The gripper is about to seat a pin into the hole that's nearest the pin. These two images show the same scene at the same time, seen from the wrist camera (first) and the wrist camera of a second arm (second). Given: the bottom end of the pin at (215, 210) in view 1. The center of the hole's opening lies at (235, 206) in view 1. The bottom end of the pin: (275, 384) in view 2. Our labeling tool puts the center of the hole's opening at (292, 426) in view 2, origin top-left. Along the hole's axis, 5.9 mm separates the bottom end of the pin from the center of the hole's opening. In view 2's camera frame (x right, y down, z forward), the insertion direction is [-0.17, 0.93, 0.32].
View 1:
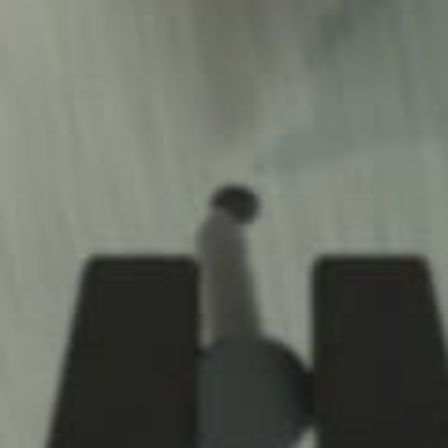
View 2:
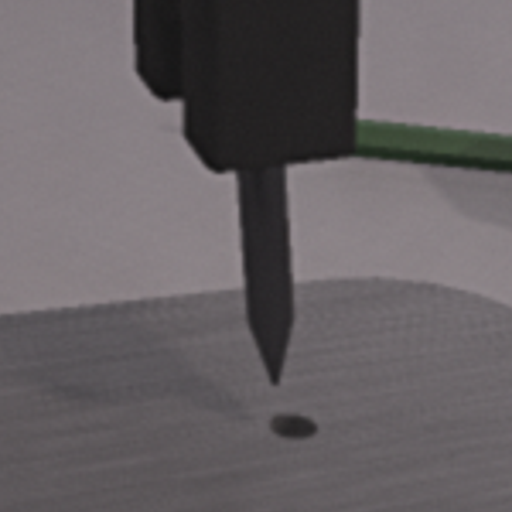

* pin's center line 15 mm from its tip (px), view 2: (265, 241)
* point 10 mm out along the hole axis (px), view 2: (304, 336)
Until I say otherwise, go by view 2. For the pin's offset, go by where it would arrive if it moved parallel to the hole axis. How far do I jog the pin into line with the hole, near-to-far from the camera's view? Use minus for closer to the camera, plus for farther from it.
+3 mm
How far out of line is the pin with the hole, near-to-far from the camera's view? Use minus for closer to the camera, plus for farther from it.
-3 mm
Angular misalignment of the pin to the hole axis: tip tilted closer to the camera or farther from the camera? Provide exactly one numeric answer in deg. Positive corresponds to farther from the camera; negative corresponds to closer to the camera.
-1.1
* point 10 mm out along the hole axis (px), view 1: (234, 262)
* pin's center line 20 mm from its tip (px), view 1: (230, 302)
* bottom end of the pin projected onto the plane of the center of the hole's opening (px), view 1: (216, 178)
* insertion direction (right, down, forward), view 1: [0.02, -0.35, 0.94]
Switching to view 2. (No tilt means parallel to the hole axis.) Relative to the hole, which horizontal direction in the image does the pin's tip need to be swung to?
Left
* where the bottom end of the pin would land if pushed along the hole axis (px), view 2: (268, 437)
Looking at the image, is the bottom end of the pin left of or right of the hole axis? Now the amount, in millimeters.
2 mm left
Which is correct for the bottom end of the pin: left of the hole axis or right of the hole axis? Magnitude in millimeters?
2 mm left
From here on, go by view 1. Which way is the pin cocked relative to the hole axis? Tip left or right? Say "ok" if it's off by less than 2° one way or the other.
left
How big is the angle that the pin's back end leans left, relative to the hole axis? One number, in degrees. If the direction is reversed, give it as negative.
-4.5
